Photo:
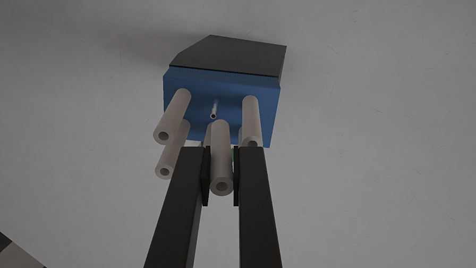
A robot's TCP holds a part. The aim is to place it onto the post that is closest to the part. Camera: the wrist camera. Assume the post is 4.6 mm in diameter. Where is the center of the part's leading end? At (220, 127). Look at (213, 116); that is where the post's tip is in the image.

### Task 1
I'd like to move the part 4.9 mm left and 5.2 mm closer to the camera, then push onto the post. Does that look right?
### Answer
Not yet. Tilt the part's back end 5° left, pivoting on its leading end. Then make that move, and slide it straight on.
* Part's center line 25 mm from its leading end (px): (220, 151)
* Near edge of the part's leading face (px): (221, 119)
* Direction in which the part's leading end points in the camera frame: [-0.06, -0.50, 0.87]
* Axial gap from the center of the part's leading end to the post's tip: 1.6 mm
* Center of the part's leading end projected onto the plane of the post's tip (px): (220, 125)
